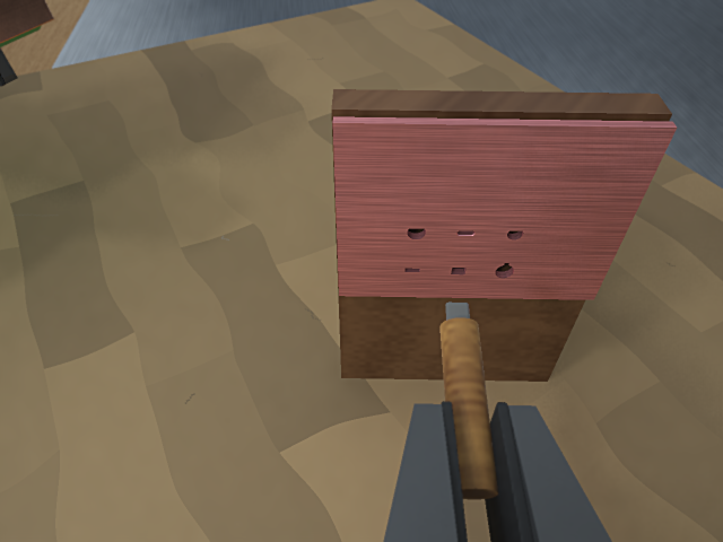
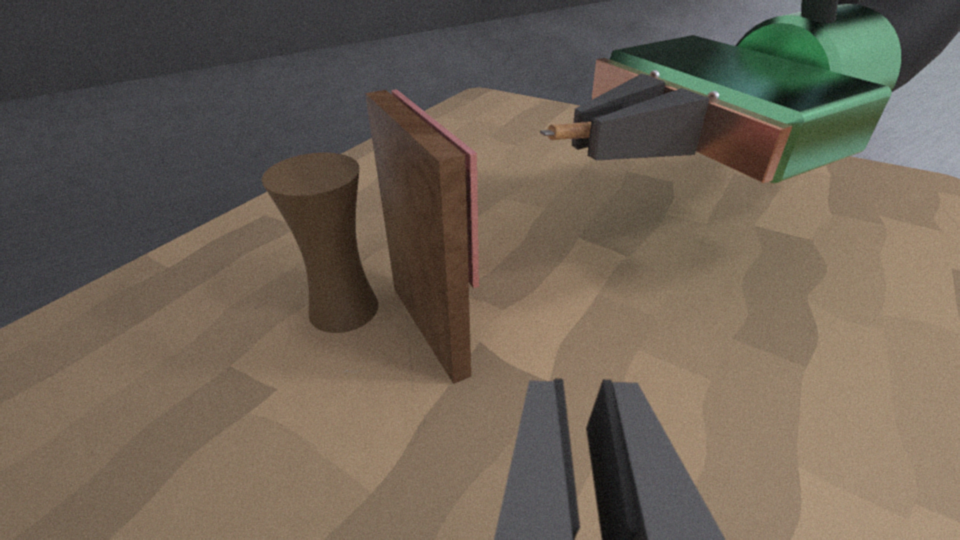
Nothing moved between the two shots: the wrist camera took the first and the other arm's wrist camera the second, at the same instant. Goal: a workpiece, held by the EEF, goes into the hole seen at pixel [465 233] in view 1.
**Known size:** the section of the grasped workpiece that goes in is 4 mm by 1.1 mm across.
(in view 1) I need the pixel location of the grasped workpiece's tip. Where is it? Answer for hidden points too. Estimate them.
x=456, y=304

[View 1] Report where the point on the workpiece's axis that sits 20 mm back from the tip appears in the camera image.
x=467, y=415

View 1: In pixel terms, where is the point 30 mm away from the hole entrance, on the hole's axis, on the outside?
x=481, y=327

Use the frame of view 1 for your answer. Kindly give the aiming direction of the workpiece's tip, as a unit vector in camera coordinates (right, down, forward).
[0.02, -0.82, 0.58]

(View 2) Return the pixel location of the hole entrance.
x=440, y=194

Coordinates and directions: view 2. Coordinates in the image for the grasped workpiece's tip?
x=542, y=133

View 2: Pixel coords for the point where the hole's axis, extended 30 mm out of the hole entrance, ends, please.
x=504, y=177

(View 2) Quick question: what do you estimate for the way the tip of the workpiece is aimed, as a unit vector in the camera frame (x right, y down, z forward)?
[-0.88, 0.18, -0.44]

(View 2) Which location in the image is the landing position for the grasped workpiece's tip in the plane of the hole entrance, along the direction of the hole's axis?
x=447, y=155

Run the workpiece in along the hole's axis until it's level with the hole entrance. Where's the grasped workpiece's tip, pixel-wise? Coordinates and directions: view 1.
x=437, y=164

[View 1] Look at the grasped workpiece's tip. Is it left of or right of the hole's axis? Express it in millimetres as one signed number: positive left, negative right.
4.0

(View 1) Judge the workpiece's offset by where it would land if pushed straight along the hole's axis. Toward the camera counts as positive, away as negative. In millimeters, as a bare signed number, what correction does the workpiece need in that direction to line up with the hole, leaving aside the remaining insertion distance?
-22.3

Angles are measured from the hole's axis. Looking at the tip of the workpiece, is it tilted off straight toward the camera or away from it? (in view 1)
Toward

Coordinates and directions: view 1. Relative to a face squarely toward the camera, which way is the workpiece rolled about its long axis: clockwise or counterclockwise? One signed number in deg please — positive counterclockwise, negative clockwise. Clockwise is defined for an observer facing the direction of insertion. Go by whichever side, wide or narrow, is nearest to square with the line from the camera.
-11

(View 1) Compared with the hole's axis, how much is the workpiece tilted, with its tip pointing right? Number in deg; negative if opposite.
2

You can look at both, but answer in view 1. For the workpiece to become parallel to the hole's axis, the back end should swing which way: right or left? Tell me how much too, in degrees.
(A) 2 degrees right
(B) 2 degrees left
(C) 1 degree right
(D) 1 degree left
A
